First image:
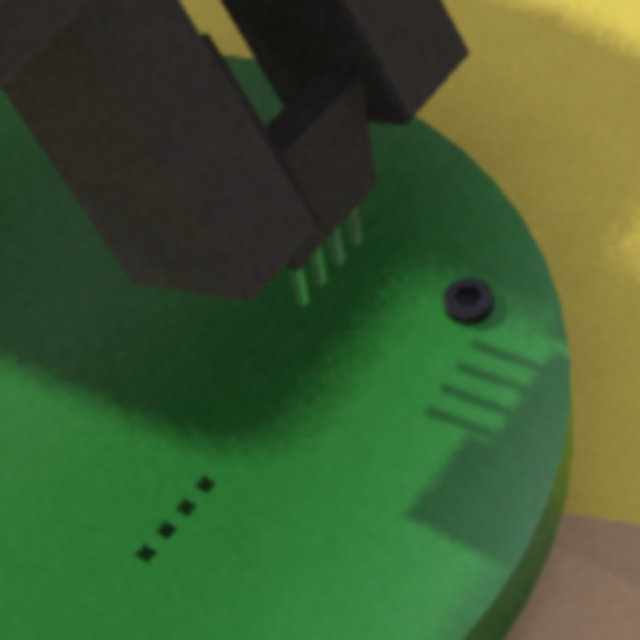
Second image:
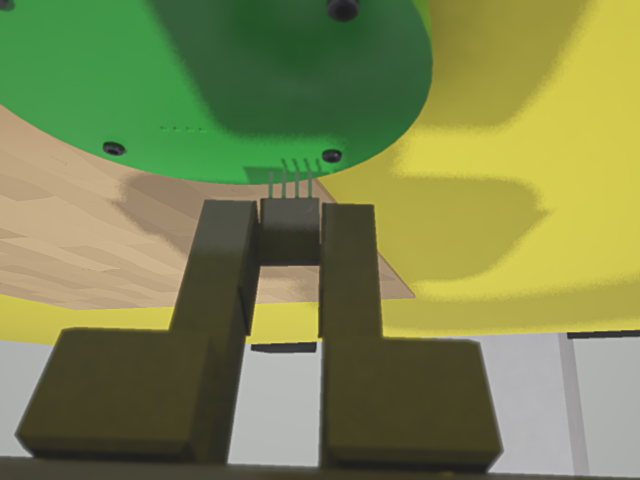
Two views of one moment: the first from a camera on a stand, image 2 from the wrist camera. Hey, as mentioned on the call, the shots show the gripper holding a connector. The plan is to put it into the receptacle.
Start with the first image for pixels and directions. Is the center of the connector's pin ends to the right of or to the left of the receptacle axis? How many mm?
right, 17 mm
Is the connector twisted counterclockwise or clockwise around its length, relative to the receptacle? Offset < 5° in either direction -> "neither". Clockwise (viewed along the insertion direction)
neither
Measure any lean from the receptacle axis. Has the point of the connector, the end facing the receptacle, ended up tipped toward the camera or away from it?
Toward the camera
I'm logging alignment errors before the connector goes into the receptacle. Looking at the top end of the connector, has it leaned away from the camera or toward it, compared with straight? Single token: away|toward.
away
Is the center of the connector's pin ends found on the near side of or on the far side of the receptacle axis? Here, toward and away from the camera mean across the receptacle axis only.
far side
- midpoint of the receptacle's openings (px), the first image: [177, 517]
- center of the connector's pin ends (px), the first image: [329, 271]
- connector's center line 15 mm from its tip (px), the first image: [307, 146]
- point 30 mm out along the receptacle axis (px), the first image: [112, 292]
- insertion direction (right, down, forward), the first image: [0.02, 0.68, 0.73]
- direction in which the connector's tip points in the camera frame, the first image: [0.04, 0.73, 0.68]
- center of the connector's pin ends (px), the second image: [290, 172]
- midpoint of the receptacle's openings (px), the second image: [183, 129]
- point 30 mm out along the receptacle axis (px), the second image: [164, 275]
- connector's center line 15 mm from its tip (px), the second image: [290, 244]
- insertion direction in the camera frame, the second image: [0.03, -0.95, 0.30]
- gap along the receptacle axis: 9 mm
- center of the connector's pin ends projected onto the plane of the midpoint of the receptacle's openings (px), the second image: [292, 134]
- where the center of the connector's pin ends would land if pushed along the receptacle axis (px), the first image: [340, 332]
